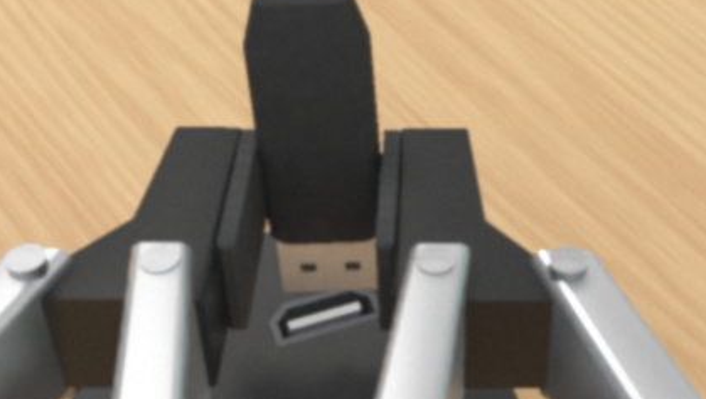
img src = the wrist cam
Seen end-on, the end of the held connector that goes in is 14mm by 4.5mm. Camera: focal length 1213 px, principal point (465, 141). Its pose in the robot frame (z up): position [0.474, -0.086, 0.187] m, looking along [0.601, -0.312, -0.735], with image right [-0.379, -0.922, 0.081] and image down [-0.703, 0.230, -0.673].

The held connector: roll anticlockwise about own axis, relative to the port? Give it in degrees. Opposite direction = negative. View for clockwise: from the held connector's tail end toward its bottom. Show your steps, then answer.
Across its bottom, its midline runs from (285, 283) to (384, 280)
Matched to the port, that would run from (287, 295) to (381, 269)
So it's rolled about 22° clockwise
=> -22
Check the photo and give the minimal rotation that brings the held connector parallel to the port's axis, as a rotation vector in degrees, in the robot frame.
[0, -19, 0]
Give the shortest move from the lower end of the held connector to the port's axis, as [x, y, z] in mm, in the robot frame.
[3.7, 0.4, 0.0]
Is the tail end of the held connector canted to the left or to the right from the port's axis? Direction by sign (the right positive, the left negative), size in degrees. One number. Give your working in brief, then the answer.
Bottom at (335, 281)
30 mm back along its center line: (313, 95)
If it were straight, that would be at (335, 139)
The difference has a component of 22.5 px to the left
At about 7.93 px/mm, that's 22.5 / 7.93 = 2.8 mm
Its tail end leans asin(2.8 / 30) = 5° that way, so its bottom points to the right
=> -5
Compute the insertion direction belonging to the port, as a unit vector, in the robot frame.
[0.00, 0.00, -1.00]
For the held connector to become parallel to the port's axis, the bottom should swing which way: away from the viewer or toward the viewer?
Away
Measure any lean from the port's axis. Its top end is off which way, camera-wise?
Away from the camera.
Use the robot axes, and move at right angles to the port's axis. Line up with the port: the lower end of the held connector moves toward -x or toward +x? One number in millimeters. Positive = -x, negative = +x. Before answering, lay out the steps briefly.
Move to the right ≈ -1.5 mm, along [-0.31, -0.95, 0.00]
Move away from the viewer ≈ 3.4 mm, along [0.95, -0.31, 0.00]
x: -1.5 × -0.31 + 3.4 × 0.95 = 3.7 mm
=> -3.7
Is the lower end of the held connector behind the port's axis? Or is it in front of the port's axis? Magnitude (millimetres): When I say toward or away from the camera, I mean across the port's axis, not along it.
3.4 mm in front
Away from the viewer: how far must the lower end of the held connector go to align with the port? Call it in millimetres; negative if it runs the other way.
3.4
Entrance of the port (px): (324, 312)
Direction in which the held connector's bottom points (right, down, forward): [0.04, 0.87, 0.50]
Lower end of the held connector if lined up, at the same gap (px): (324, 262)
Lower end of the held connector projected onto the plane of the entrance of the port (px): (334, 331)
